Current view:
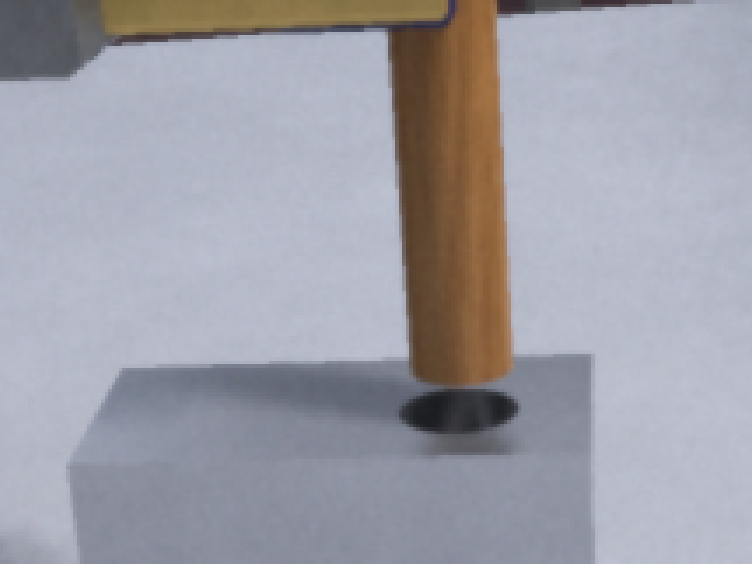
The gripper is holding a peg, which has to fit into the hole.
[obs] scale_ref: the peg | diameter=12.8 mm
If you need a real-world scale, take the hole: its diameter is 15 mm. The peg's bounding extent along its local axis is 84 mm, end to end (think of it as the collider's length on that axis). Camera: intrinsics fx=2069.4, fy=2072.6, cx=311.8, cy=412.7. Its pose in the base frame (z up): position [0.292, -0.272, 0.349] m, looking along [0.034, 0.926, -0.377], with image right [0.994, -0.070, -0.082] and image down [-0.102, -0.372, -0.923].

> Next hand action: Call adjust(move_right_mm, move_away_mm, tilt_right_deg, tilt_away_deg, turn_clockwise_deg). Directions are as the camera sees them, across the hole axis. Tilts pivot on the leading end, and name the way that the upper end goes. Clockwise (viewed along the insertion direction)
adjust(-0.7, 0.3, 0, 0, 0)

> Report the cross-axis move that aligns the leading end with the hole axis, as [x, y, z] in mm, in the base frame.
[-0.6, 0.3, 0.0]

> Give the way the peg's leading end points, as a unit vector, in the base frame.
[0.00, 0.00, -1.00]

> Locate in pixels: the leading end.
(461, 367)

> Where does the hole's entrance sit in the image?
(458, 410)

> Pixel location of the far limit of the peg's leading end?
(460, 349)

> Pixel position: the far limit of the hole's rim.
(457, 388)

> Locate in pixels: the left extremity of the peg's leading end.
(410, 370)

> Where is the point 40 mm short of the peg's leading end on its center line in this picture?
(443, 48)

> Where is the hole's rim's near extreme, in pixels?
(460, 434)

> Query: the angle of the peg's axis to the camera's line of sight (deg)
68.8°

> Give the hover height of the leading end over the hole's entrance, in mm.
5.9 mm

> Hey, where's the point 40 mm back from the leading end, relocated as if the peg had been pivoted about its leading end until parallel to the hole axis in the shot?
(443, 48)

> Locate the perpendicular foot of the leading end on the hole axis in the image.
(456, 366)

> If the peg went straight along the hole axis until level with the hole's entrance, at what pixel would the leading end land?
(464, 411)

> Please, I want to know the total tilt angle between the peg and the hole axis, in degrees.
0.0°
